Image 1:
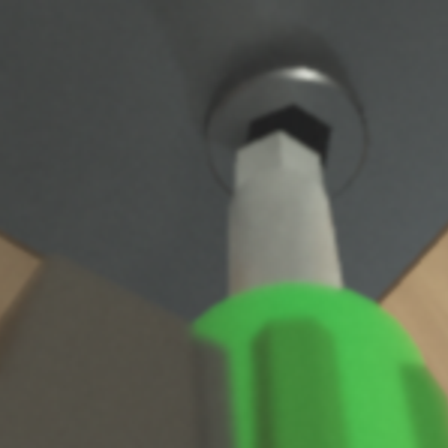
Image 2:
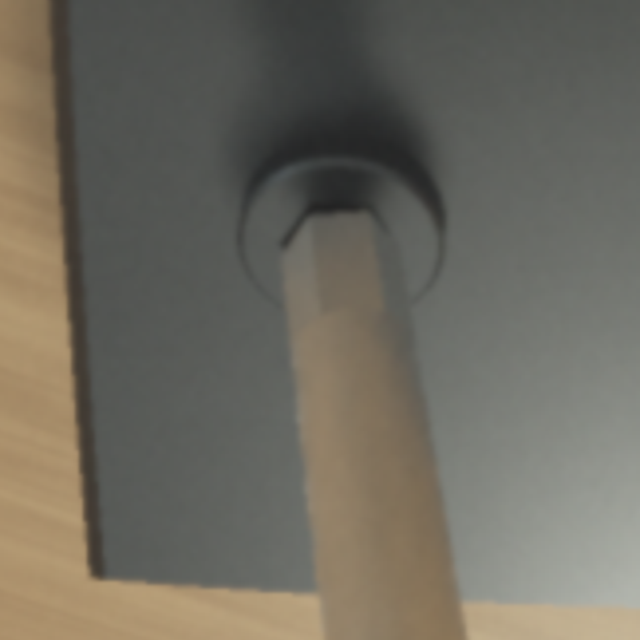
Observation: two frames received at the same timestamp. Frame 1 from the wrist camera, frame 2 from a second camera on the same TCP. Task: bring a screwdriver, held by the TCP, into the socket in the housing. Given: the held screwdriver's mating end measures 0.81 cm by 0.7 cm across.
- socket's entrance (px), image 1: (287, 145)
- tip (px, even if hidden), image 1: (275, 174)
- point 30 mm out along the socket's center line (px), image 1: (321, 343)
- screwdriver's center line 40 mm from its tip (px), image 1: (292, 377)
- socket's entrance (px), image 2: (340, 247)
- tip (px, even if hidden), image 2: (340, 247)
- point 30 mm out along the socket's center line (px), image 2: (310, 545)
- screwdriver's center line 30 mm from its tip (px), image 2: (388, 593)
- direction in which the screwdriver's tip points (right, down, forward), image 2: [-0.15, -0.53, 0.83]
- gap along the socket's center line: 2.6 mm
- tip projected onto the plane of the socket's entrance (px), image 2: (342, 225)
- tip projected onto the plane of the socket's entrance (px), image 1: (273, 159)
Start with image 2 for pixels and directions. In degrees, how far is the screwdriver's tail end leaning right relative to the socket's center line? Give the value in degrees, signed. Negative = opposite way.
9
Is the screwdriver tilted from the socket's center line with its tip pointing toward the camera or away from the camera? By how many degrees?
toward, 6°
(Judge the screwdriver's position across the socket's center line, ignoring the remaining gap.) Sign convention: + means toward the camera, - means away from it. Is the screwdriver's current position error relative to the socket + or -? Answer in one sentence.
The error is +.
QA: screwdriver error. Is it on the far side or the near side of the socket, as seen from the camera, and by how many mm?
Near side, 1.9 mm
